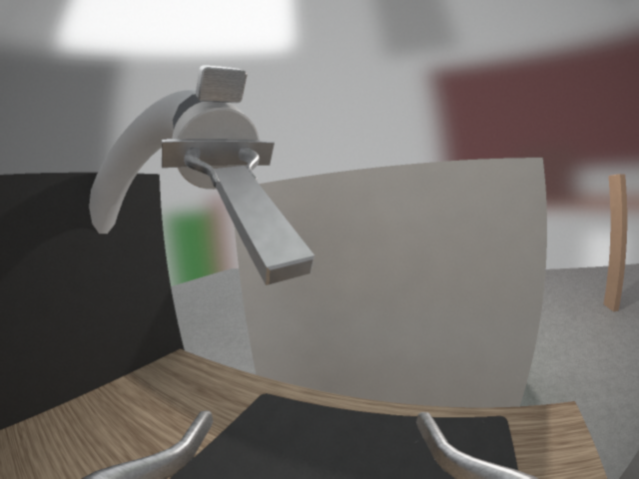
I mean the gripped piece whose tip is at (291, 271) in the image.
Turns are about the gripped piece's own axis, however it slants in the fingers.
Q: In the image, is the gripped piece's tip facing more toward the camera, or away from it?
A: Toward

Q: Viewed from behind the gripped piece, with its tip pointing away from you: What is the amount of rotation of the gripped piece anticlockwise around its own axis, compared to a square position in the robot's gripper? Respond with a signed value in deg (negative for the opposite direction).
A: -5

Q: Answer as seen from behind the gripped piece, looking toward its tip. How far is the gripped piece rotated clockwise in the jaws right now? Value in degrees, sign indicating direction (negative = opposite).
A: 5

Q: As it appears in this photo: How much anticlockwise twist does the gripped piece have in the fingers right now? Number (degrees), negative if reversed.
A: 5

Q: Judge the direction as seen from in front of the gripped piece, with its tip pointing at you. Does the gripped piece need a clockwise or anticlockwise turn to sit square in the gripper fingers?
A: Clockwise
